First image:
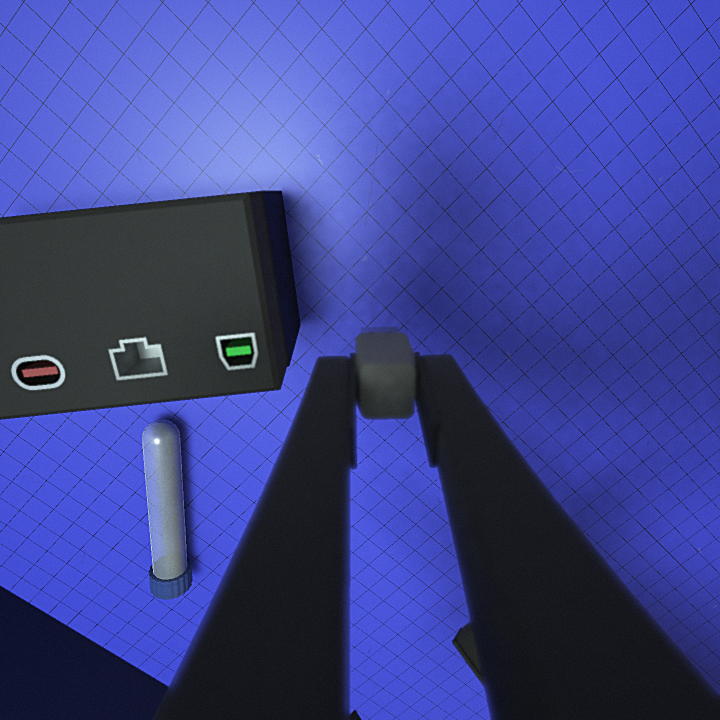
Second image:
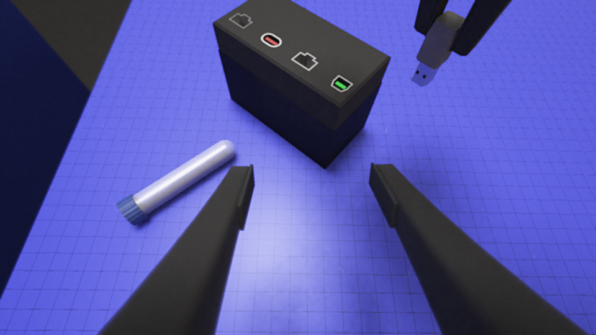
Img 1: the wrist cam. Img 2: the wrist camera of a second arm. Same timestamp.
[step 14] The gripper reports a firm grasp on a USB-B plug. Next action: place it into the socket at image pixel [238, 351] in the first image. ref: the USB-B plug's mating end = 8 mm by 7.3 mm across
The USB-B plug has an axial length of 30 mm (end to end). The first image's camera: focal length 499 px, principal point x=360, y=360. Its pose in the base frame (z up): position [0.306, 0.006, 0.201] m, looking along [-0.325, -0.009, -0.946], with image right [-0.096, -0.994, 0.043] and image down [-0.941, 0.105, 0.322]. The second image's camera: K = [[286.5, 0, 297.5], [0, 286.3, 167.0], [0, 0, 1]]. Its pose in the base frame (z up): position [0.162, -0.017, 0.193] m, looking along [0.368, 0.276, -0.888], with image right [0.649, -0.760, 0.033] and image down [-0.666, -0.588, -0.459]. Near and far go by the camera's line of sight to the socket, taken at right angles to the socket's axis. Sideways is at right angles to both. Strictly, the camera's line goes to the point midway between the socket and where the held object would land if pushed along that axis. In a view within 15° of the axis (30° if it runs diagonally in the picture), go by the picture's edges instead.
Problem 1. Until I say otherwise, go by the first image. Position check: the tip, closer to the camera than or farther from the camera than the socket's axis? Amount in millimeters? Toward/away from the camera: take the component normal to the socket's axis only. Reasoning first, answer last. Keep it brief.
The first image: tip at x=378, y=342, socket at x=238, y=351
The second image: tip at x=420, y=80, socket at x=341, y=84
Let g be the gap along the axis, d the offset away from the first image's camera, and s the offset to the right in the first image
s ≈ 32.3 mm
In the first image it looks -17.1 mm out along the axis: 0.36 g + 0.88 d - 0.31 s = -17.1
In the second image it looks 8.8 mm out along the axis: 0.7 g - 0.49 d - 0.52 s = 8.8
Solving: g = 24.0 mm, d = -17.9 mm
Final answer: 17.9 mm closer
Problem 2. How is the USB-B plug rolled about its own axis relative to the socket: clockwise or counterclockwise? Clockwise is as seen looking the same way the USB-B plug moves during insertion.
clockwise
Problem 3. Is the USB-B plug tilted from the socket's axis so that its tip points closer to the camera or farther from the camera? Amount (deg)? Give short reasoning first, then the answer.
If it were straight, the USB-B plug would be seen about 17° from end-on
It's seen about 16° from end-on
Its back end leans 17 - 16 = 1° closer to the camera, so its tip points farther from the camera
Final answer: 1° farther
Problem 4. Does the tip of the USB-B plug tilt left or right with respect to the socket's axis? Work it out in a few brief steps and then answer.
Tip at x=378, y=342
20 mm back along its center line: x=384, y=372
If it were straight, that would be at x=387, y=374
The difference has a component of 3.7 px left
At about 5.45 px/mm, that's 3.7 / 5.45 = 0.7 mm
Its back end leans asin(0.7 / 20) = 2° that way, so its tip points right
Final answer: right
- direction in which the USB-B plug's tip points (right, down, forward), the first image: [-0.01, -0.30, 0.95]
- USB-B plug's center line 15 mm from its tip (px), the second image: x=434, y=52
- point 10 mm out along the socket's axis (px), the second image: x=344, y=70
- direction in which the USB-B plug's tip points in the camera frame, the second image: [-0.03, 0.49, 0.87]
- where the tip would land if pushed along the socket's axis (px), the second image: x=402, y=112
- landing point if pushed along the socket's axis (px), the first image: x=371, y=316
